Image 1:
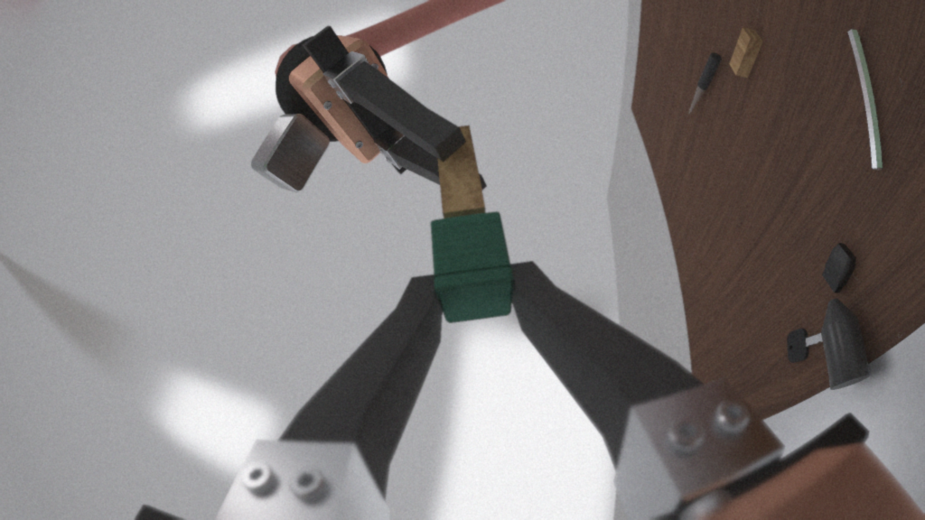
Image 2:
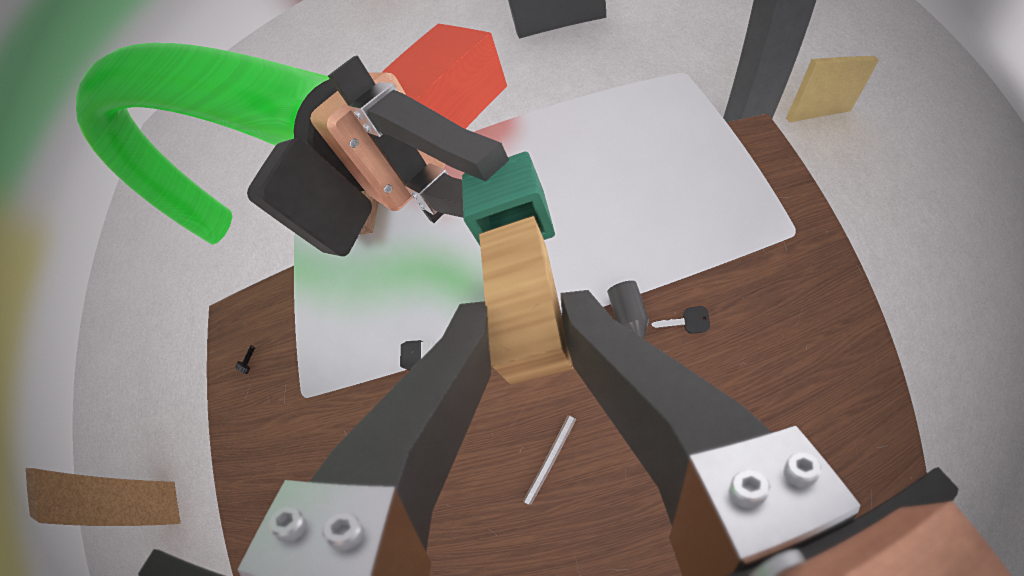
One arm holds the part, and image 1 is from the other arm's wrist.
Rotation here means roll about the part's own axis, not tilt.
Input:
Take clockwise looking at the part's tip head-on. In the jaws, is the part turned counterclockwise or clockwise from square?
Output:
clockwise
